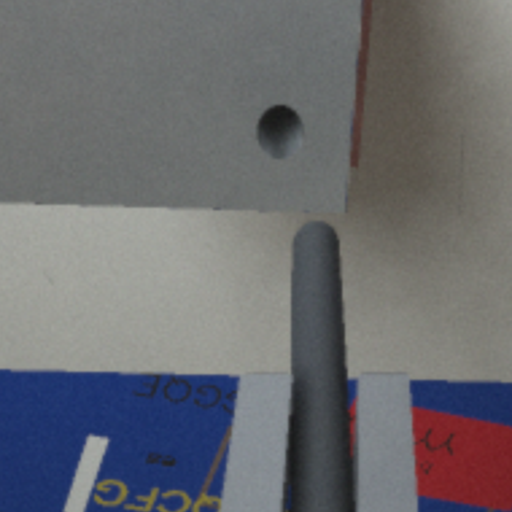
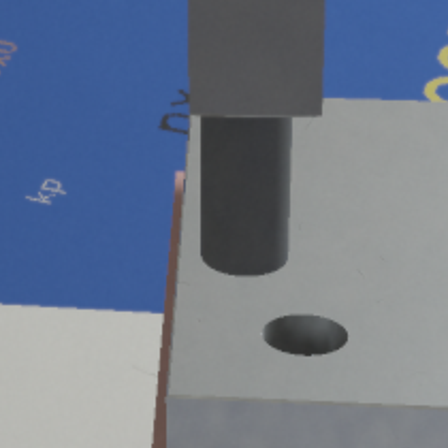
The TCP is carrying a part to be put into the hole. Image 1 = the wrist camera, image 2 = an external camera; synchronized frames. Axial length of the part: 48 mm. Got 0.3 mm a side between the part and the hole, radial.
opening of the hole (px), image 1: [280, 132]
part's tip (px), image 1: [315, 247]
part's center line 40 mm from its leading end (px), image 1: [321, 478]
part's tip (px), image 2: [244, 255]
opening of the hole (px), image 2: [304, 334]
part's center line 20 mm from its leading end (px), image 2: [246, 137]
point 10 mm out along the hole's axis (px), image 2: [306, 279]
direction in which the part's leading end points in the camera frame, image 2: [0.04, 0.82, 0.58]
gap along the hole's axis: 0.0202 m
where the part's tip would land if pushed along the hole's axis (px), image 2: [243, 370]
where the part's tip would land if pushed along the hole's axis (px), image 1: [319, 171]

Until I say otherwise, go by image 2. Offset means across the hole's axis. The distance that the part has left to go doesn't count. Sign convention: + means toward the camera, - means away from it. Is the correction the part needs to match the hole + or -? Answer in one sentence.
The correction is -.

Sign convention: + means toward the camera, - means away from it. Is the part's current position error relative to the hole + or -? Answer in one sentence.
The error is +.

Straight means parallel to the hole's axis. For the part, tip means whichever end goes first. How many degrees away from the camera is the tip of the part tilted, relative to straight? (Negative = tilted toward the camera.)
3°

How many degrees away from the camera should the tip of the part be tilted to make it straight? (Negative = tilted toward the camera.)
-3°

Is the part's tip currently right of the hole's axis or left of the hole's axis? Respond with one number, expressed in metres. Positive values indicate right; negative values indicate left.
-0.0083

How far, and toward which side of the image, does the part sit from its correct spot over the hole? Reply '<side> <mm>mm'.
left 8.3mm

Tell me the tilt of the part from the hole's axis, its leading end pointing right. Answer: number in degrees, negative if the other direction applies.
0
